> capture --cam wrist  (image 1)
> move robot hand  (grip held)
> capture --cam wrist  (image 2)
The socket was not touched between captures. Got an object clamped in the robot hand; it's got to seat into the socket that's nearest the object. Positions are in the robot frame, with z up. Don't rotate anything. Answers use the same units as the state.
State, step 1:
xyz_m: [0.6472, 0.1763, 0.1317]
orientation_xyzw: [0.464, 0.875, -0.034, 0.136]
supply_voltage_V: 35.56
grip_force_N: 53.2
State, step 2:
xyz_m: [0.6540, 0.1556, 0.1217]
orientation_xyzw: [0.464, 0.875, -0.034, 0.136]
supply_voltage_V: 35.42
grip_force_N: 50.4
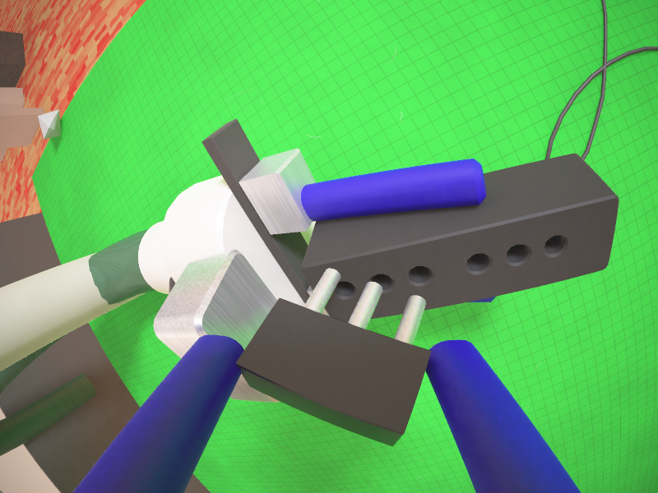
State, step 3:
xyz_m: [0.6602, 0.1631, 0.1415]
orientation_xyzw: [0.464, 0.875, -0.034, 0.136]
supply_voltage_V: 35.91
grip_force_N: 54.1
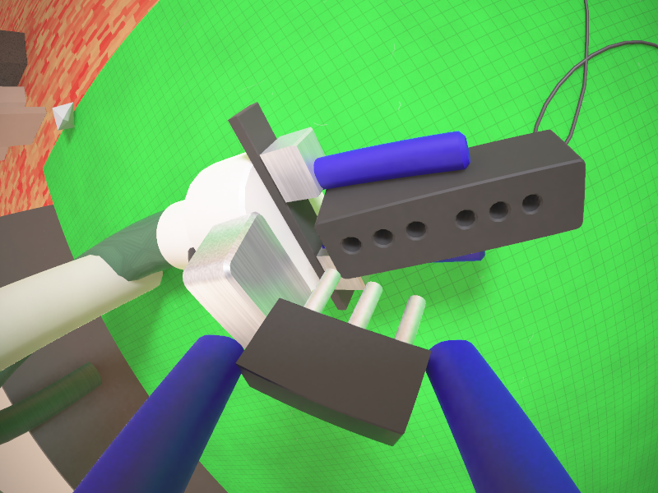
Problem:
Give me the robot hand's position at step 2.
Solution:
[0.6540, 0.1556, 0.1217]
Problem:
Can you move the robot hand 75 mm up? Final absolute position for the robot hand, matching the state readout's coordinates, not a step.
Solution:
[0.6602, 0.1631, 0.2165]
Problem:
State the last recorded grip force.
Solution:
54.1 N
